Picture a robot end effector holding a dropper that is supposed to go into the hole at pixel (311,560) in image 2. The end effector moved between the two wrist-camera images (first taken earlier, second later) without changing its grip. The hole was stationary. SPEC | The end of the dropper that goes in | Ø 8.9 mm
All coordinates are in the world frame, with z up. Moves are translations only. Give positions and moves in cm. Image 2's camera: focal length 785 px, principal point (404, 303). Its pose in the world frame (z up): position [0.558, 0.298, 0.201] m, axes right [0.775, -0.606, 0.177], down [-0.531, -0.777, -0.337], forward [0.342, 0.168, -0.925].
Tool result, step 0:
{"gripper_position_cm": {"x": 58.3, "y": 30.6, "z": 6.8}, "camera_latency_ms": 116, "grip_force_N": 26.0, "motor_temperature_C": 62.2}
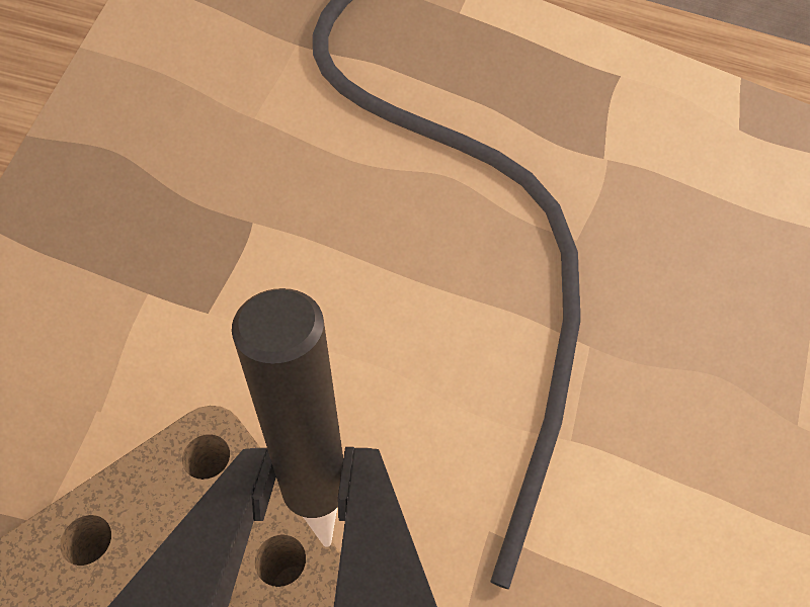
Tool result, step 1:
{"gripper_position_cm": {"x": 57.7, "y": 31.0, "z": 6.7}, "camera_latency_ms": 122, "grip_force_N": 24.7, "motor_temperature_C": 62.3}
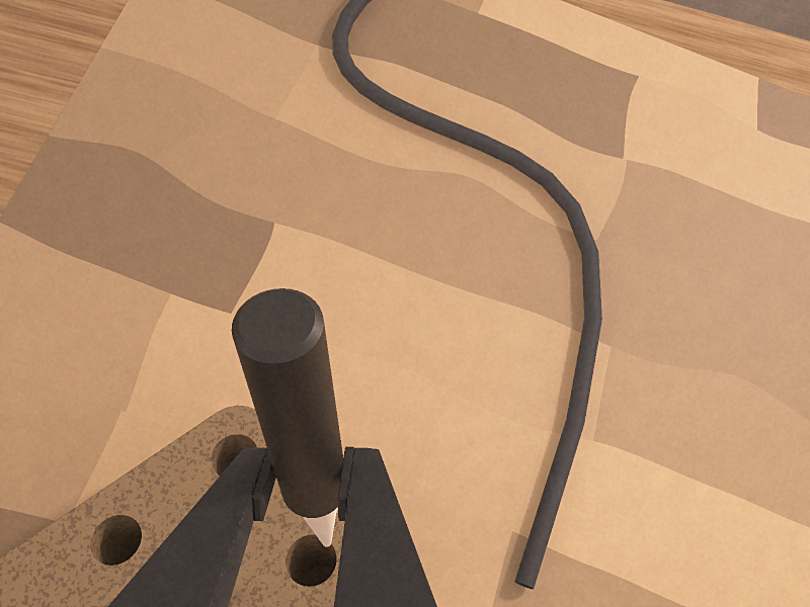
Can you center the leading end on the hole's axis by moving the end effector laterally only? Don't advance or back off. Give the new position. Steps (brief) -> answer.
Now at {"x": 57.7, "y": 31.0, "z": 6.7}
Move by {"x": -0.4, "y": 0.2, "z": -0.1}
x: 57.7 - 0.4 = 57.3
y: 31.0 + 0.2 = 31.2
z: 6.7 - 0.1 = 6.6
Answer: {"x": 57.3, "y": 31.2, "z": 6.6}
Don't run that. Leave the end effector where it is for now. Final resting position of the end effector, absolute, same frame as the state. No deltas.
{"x": 57.7, "y": 31.0, "z": 6.7}
